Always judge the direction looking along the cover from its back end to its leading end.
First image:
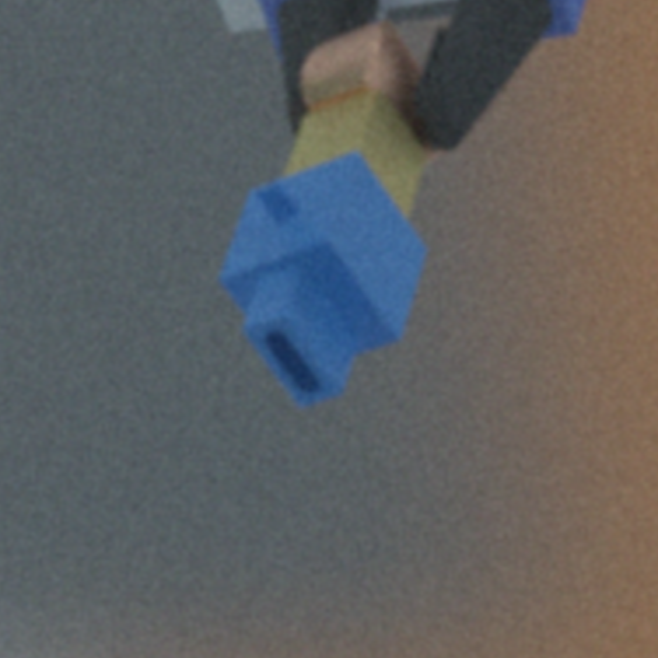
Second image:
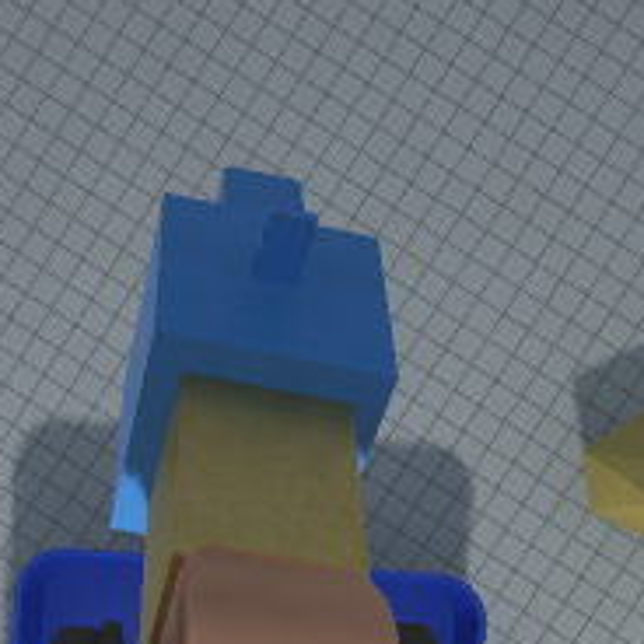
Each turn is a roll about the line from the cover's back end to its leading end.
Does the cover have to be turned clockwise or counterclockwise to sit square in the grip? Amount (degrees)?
Counterclockwise, 14 deg
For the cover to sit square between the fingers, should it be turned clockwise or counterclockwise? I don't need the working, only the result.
Counterclockwise
